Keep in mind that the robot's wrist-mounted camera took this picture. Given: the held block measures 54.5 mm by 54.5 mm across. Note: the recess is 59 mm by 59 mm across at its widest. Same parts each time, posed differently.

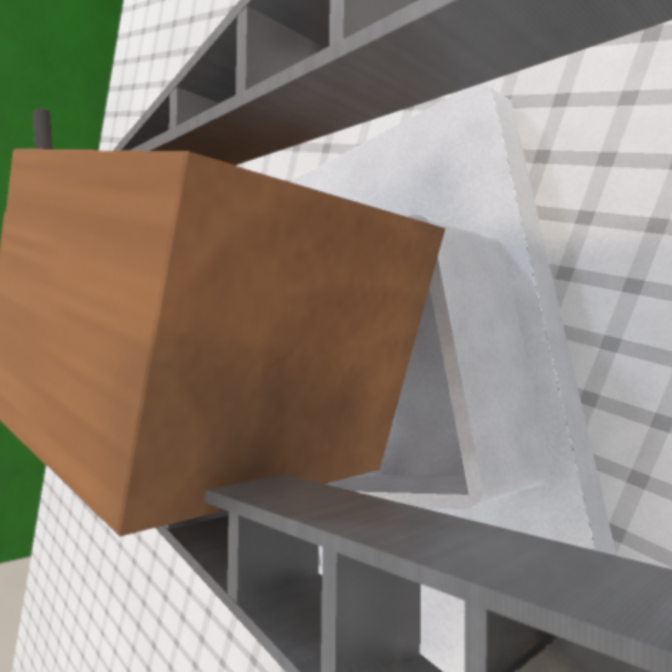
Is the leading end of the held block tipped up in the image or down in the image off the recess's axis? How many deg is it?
Up, 1 deg
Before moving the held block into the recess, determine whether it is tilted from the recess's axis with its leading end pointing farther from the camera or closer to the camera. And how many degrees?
Farther, 2 deg
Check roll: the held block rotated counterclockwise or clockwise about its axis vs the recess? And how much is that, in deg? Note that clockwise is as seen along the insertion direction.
Clockwise, 26 deg
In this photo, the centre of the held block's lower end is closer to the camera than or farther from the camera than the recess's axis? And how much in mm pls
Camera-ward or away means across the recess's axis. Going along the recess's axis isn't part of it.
Farther, 1.4 mm
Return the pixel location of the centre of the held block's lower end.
[310, 323]
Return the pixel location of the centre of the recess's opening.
[329, 373]

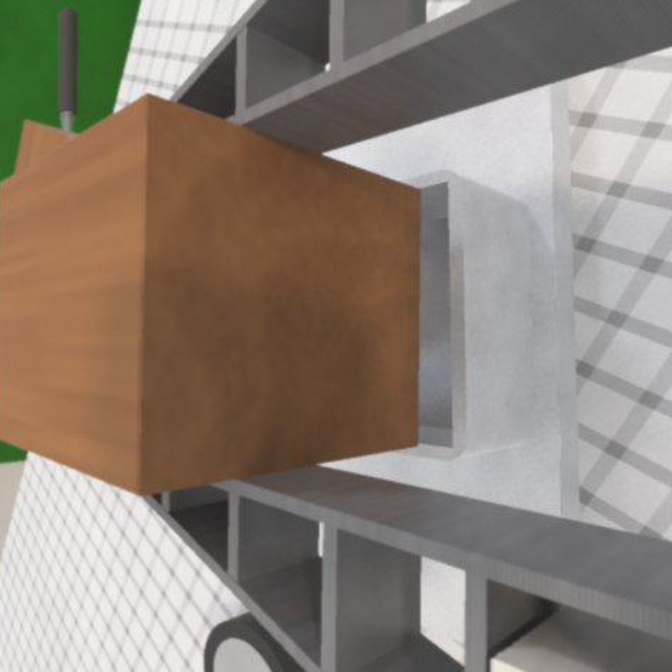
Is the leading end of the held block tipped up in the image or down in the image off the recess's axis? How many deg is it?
0 deg
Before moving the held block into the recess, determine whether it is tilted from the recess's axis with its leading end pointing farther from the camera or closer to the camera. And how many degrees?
0 deg
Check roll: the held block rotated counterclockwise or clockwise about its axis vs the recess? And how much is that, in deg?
Clockwise, 2 deg
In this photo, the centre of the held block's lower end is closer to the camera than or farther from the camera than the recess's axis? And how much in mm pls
Closer, 0.8 mm
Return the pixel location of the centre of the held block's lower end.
[314, 320]
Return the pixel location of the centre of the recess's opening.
[336, 320]

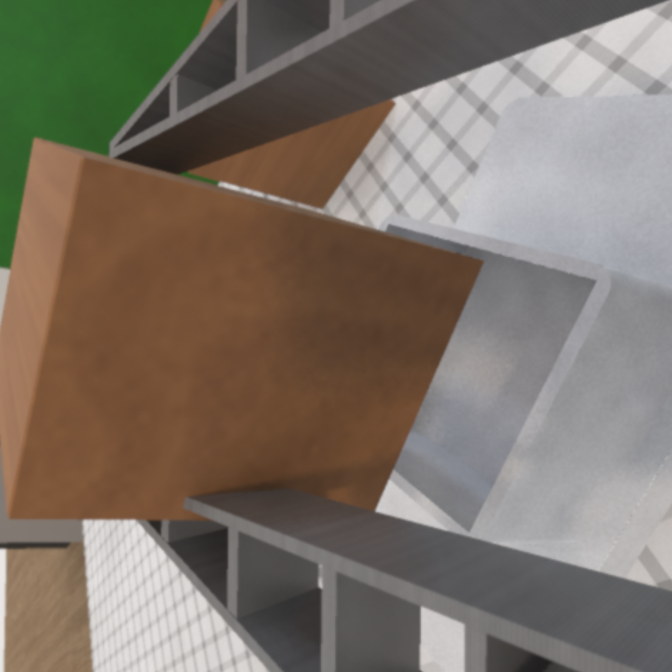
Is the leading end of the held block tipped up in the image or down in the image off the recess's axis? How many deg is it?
0 deg
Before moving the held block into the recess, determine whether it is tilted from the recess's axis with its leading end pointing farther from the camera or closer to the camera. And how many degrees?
0 deg
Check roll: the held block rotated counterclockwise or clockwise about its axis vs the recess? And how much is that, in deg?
0 deg
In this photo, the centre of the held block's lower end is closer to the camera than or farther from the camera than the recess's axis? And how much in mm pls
Closer, 1.9 mm
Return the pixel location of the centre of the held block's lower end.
[338, 346]
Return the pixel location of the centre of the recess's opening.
[423, 359]

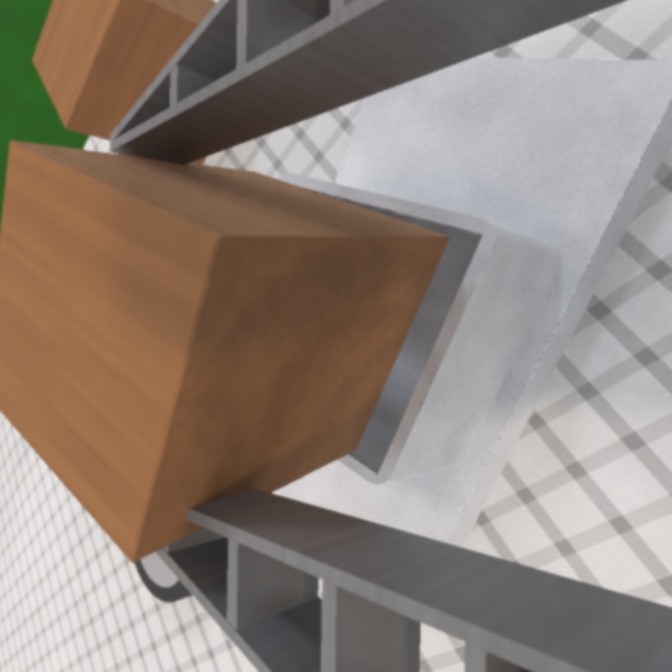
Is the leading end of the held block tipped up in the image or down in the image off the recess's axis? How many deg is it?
Up, 8 deg
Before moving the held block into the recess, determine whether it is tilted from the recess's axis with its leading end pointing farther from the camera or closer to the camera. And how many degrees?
Farther, 6 deg
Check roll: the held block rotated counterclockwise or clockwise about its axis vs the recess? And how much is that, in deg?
Clockwise, 3 deg
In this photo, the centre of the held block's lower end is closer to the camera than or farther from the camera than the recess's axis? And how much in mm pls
Farther, 2.0 mm
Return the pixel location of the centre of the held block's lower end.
[303, 304]
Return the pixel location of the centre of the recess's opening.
[325, 315]

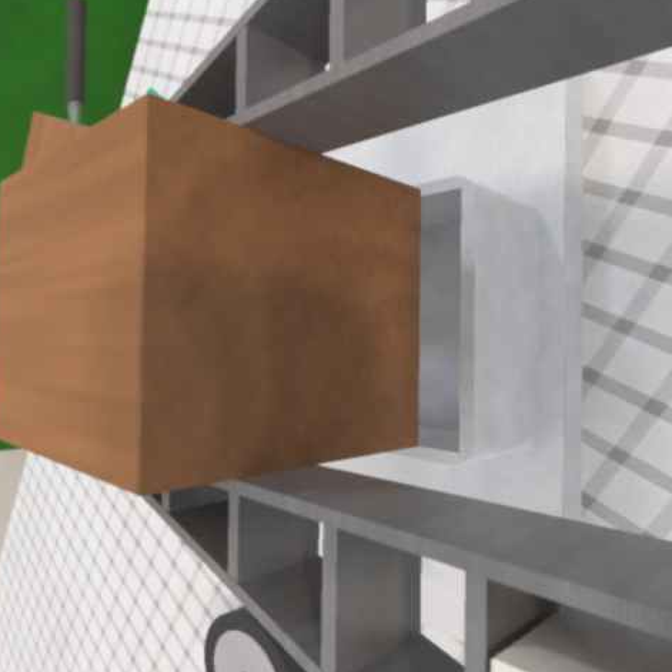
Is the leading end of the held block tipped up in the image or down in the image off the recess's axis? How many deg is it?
0 deg
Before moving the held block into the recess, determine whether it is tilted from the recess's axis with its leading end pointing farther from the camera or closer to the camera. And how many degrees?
0 deg
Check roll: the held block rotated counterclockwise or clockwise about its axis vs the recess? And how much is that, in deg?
0 deg
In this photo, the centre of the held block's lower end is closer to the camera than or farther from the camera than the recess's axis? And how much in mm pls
0.0 mm
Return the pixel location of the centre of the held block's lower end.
[314, 320]
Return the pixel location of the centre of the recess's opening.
[345, 322]

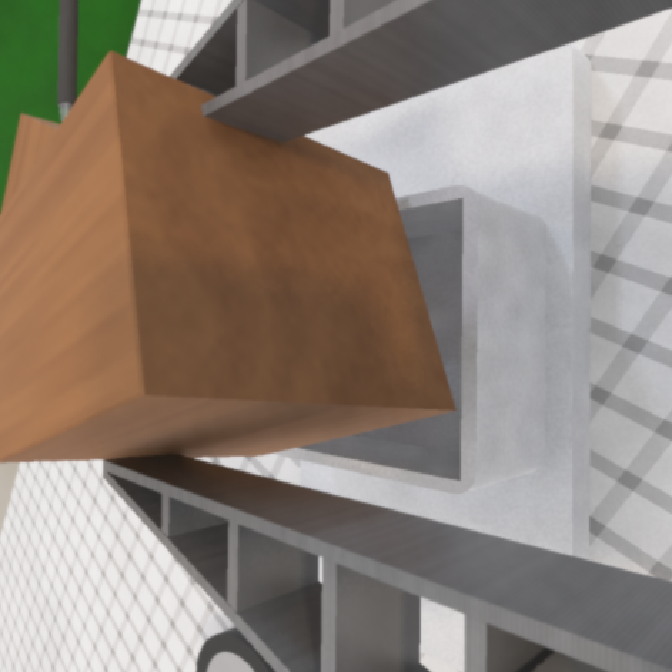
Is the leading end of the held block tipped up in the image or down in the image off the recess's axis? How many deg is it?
Down, 4 deg
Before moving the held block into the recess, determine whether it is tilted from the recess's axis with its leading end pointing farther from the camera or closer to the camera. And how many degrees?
Closer, 3 deg
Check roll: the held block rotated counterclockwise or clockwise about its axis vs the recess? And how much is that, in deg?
Counterclockwise, 19 deg
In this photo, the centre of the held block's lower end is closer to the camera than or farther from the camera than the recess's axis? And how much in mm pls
Farther, 1.8 mm
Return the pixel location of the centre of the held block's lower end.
[320, 326]
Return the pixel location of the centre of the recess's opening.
[339, 338]

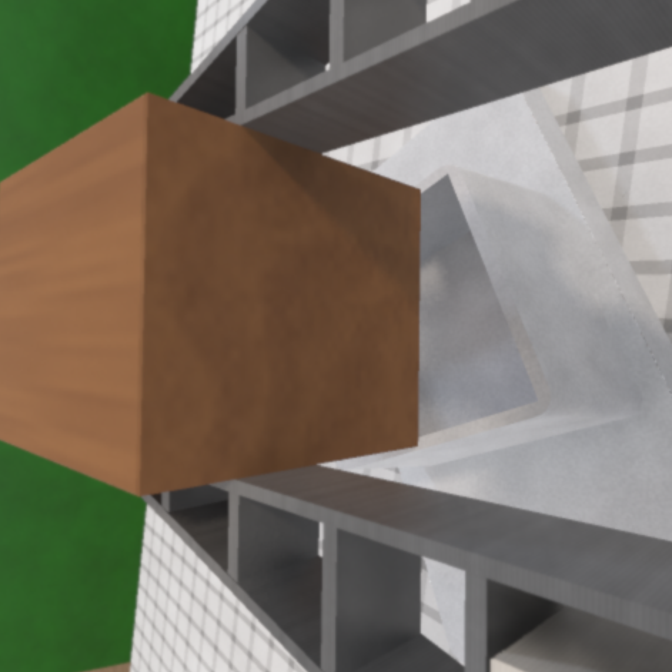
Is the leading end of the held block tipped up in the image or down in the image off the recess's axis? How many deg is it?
Up, 1 deg
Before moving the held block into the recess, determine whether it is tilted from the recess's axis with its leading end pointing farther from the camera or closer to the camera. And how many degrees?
Farther, 11 deg
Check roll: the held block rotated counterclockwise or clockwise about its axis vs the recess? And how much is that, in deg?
Clockwise, 23 deg
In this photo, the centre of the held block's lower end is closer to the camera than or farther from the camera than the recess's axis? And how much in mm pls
Farther, 0.2 mm
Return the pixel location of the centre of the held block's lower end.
[314, 320]
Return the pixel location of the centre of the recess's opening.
[390, 329]

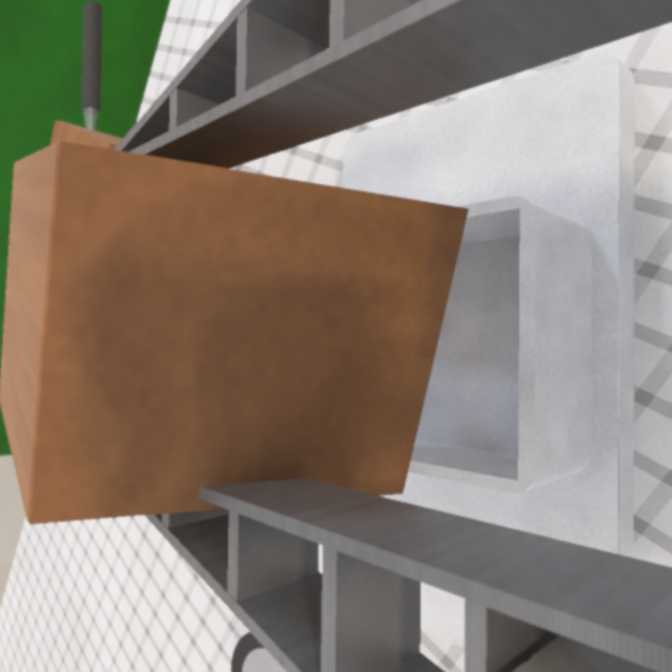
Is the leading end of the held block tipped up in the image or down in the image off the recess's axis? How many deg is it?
0 deg
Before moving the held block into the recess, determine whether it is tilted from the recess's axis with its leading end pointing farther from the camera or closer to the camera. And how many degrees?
Closer, 16 deg
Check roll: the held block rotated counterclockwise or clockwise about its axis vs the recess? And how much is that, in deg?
Clockwise, 14 deg
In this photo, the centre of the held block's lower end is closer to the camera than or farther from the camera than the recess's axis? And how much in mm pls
Closer, 2.1 mm
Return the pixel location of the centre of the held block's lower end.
[341, 326]
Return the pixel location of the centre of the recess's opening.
[391, 342]
